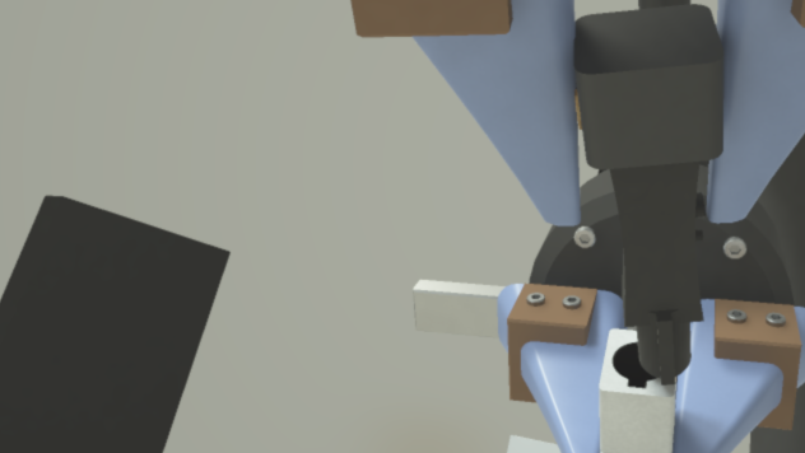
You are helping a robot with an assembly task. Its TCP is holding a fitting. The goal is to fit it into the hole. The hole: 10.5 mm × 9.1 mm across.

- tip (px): [665, 360]
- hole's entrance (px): [640, 361]
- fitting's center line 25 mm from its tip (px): [658, 253]
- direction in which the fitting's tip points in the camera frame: [0.11, 0.79, 0.61]
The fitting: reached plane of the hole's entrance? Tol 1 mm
yes
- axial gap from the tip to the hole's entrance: 1.0 mm
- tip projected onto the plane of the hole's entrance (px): [665, 364]
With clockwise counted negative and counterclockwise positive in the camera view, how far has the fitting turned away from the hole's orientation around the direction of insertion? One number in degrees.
+9.1°
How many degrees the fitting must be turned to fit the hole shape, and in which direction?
9.1° clockwise
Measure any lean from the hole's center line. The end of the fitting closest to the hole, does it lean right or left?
It leans right.
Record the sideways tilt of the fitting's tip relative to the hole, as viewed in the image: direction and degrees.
Right, 3.8°
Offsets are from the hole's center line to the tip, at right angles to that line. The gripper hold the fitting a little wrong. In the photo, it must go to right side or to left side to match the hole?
Left side
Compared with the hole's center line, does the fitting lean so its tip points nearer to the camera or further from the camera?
further
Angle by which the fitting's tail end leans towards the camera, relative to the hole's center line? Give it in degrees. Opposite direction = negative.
9.2
